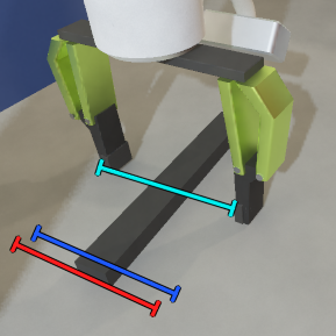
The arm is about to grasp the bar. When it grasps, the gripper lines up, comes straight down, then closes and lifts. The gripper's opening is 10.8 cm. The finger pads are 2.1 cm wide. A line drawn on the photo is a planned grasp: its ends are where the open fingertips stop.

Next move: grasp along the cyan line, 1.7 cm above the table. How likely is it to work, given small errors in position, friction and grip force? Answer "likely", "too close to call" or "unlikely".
unlikely
